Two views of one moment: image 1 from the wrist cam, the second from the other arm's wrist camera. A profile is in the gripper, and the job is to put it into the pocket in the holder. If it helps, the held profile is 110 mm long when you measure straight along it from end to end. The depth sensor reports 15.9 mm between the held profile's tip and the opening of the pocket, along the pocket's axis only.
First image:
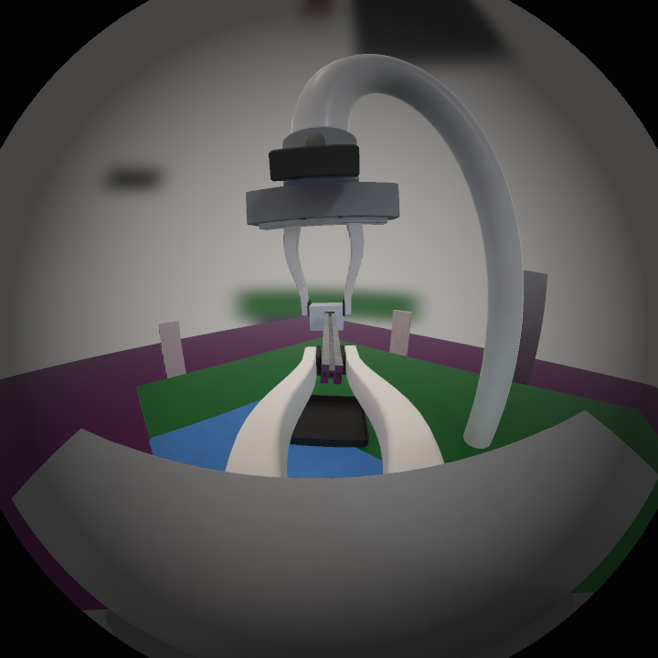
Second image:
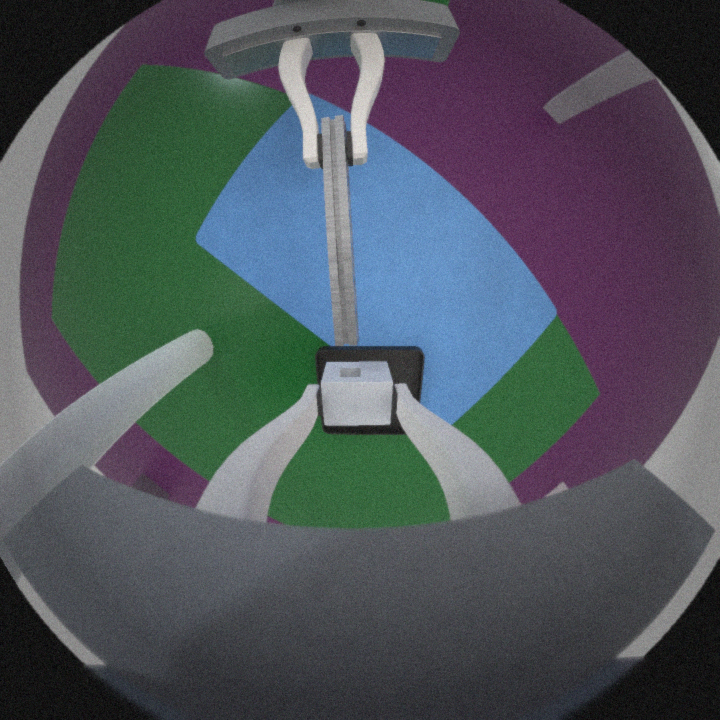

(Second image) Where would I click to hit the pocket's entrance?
(350, 372)

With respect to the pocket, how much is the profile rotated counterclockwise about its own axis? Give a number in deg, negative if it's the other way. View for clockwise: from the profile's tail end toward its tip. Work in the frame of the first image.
-6

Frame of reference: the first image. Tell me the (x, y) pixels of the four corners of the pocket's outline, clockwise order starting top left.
(323, 311), (334, 311), (334, 322), (324, 322)

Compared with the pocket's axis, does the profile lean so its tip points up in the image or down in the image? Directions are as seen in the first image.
Up

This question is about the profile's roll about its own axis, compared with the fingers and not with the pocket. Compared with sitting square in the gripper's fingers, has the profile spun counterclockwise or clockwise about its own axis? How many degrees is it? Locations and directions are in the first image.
Clockwise, 6 degrees

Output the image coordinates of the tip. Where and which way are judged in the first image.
(329, 318)

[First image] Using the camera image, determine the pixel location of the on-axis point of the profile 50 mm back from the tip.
(330, 335)

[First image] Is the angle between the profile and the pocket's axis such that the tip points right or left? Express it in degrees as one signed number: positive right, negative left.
-3

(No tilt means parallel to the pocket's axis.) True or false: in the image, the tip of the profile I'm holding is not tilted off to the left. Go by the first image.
False

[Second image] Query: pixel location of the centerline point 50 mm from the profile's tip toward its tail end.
(340, 234)

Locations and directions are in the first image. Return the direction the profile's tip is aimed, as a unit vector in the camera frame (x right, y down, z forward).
[-0.01, -0.28, 0.96]

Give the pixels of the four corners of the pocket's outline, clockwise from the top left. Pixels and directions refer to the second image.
(340, 368), (360, 367), (361, 376), (339, 376)

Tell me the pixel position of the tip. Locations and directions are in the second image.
(347, 342)

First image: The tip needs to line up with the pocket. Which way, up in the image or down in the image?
Down

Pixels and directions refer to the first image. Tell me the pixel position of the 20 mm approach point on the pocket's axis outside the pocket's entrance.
(328, 321)

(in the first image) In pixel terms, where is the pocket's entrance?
(329, 317)

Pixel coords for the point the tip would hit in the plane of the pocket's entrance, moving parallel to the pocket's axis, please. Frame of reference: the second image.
(348, 373)

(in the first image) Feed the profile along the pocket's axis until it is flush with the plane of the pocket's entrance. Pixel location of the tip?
(330, 315)
